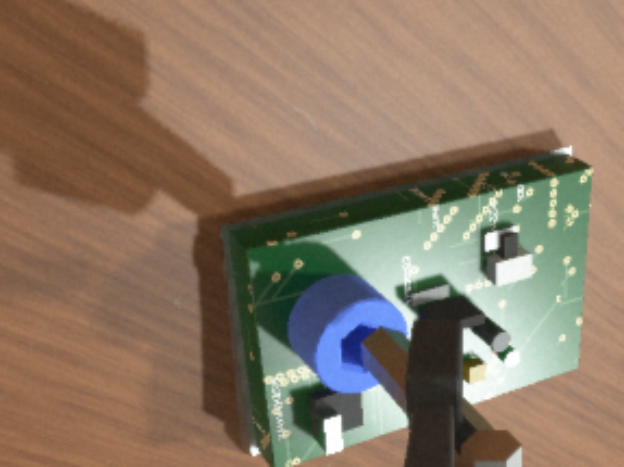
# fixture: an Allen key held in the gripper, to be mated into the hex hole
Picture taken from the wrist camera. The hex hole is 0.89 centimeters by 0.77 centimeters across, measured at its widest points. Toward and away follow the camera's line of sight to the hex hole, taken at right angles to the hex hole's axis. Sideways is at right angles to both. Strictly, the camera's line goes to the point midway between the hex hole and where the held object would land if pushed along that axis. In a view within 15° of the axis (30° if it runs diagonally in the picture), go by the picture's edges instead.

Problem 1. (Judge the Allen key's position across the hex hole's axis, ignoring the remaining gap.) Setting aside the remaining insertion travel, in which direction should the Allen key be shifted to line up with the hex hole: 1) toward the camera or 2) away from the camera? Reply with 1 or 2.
2
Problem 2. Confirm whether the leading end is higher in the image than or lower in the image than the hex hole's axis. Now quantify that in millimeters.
higher, 2.4 mm
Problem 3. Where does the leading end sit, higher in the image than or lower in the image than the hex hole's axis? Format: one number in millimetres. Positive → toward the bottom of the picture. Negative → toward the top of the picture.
-2.4
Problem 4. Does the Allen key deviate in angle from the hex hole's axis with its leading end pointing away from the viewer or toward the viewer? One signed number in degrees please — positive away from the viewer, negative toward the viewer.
+4
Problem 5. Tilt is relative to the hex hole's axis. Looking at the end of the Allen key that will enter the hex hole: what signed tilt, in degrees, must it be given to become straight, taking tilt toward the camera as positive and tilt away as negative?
4°
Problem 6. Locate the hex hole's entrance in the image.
(362, 347)
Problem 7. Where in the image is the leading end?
(381, 346)
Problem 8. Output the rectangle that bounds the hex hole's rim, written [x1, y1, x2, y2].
[342, 327, 382, 368]
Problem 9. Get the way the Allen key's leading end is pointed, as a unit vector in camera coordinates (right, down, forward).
[-0.47, -0.48, 0.74]
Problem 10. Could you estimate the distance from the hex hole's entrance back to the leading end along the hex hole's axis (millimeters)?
7.6 mm
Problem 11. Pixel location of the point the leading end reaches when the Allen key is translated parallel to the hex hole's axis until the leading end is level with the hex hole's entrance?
(361, 327)
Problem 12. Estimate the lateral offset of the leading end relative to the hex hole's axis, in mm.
4.2 mm
